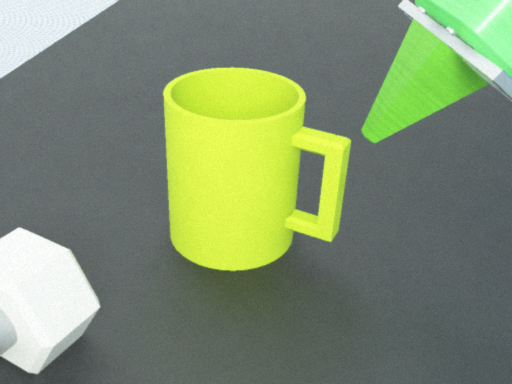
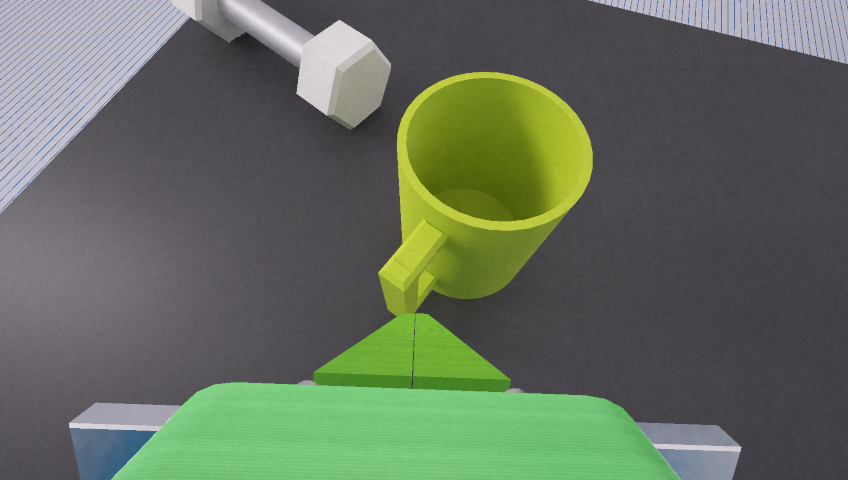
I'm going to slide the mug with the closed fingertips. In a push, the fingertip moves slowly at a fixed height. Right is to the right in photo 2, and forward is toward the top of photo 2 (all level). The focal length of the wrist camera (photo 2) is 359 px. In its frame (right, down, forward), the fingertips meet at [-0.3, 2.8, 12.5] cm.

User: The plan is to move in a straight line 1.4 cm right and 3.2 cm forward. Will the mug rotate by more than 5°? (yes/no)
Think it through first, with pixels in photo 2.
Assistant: The push goes from [414, 321] to [453, 237].
In photo 2, it goes mostly up.
The center of mass is at [467, 216]. Projected to the push's height, it's at [479, 174].
The push's line passes through the center of mass.
Pushing up, through the center of mass, slides it with almost no turn.
Answer: no
